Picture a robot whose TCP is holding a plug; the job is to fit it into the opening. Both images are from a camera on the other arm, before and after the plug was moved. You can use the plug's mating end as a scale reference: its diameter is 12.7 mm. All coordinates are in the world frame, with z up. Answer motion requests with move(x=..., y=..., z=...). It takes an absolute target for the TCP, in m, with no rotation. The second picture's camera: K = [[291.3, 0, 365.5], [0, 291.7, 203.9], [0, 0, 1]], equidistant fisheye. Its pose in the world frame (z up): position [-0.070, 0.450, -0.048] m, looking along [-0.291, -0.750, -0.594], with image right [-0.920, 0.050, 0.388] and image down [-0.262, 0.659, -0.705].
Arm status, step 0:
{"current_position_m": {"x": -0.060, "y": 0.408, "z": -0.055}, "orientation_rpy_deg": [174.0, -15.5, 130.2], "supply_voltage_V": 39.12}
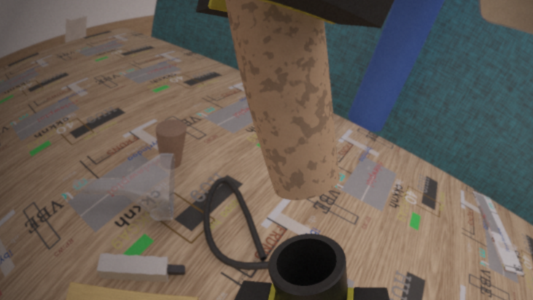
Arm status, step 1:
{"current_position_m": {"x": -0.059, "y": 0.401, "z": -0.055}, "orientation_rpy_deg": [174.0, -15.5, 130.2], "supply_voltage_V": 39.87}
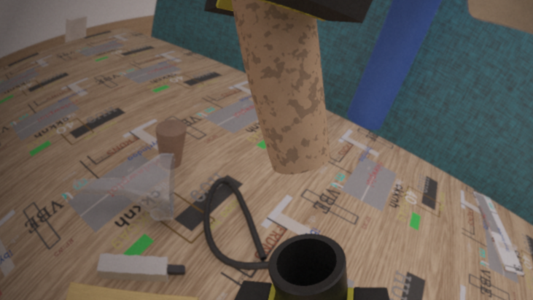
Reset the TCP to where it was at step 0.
move(x=-0.060, y=0.408, z=-0.055)
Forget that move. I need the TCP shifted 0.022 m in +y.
move(x=-0.059, y=0.423, z=-0.055)
